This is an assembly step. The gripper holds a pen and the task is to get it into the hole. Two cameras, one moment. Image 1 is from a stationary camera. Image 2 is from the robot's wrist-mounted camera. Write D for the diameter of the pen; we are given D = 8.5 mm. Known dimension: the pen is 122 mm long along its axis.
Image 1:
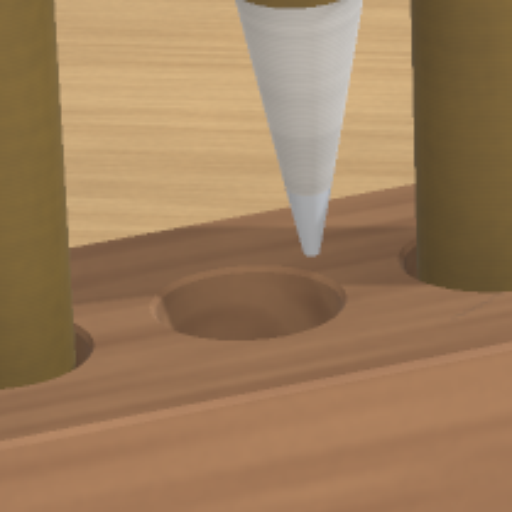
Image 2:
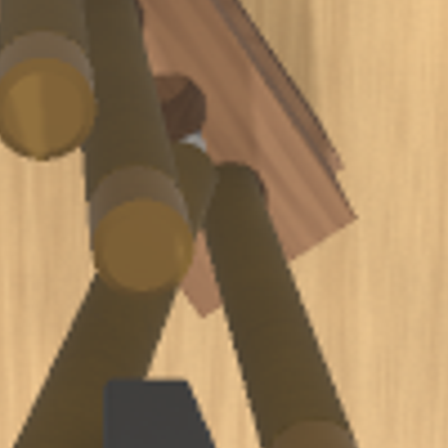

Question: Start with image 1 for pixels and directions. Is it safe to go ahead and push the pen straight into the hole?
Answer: No. Tilt the pen's tail end 11° away from the camera, pivoting on its leading end. Shift the pen 3 mm left and 3 mm toward the camera. Then guide it straight in.
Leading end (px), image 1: (311, 252)
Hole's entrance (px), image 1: (248, 302)
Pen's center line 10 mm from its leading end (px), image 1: (304, 90)
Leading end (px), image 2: (198, 134)
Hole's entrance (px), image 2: (167, 111)
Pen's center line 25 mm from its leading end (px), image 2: (173, 195)
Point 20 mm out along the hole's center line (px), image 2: (177, 152)
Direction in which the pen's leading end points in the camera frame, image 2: [0.19, -0.34, 0.92]
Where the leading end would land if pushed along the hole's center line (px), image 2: (197, 131)
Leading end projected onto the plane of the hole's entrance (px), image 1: (312, 277)
